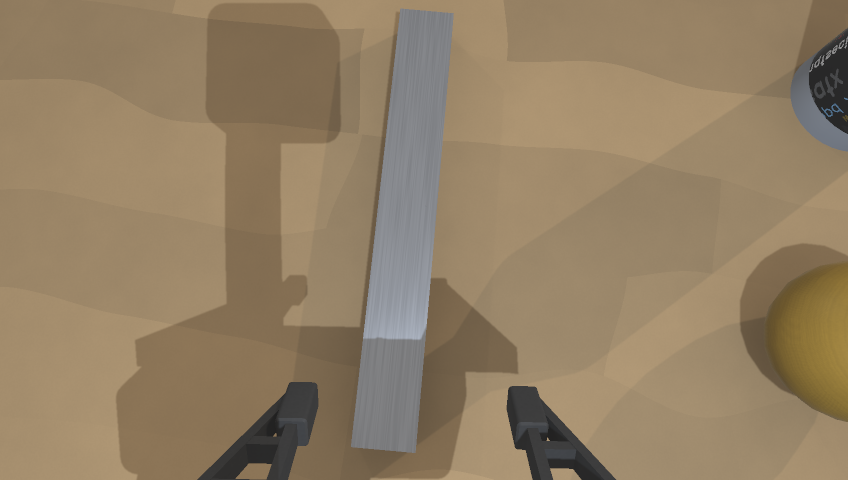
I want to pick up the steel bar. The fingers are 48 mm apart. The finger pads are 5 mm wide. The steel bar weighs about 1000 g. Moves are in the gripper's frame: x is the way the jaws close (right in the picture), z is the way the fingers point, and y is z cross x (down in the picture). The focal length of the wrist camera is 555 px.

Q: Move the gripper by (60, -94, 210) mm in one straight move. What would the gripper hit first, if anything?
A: Nothing
